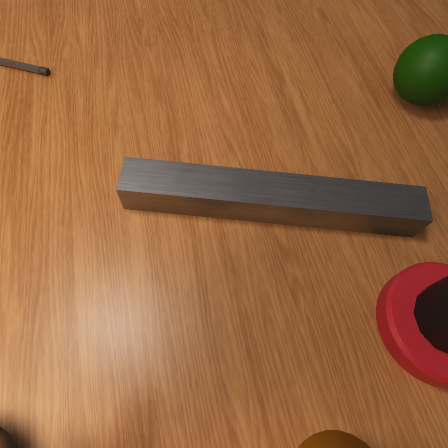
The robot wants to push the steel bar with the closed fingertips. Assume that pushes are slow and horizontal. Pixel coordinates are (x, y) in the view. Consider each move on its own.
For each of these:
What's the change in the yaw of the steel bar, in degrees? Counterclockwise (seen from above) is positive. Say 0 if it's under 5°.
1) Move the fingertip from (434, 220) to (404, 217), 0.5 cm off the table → 0
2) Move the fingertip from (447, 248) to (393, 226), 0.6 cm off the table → 0
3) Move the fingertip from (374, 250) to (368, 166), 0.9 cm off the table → 28
